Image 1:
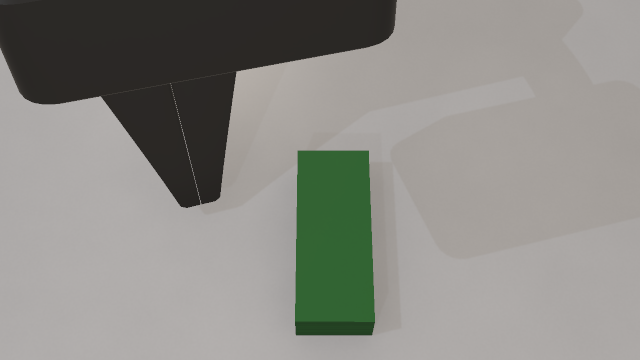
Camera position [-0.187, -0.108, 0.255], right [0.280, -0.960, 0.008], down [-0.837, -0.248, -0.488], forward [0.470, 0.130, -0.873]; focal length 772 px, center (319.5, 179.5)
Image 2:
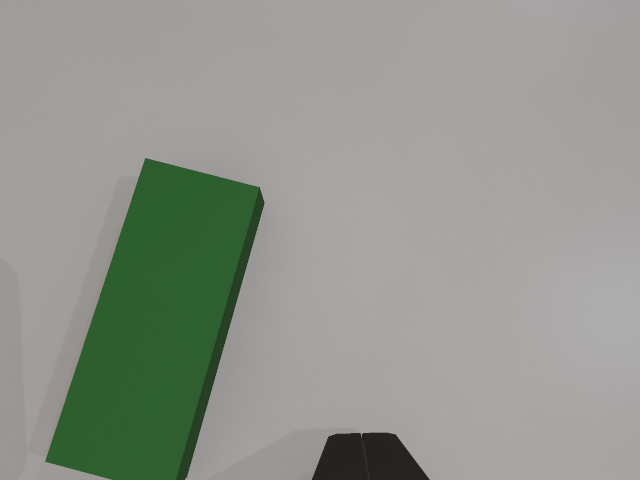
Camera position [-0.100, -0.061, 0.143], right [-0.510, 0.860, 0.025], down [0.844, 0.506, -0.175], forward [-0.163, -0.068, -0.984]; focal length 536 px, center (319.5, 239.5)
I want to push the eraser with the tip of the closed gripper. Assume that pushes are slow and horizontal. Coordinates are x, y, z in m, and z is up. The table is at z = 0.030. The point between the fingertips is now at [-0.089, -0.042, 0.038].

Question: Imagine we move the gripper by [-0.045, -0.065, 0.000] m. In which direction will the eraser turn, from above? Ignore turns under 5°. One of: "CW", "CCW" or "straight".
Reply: CCW
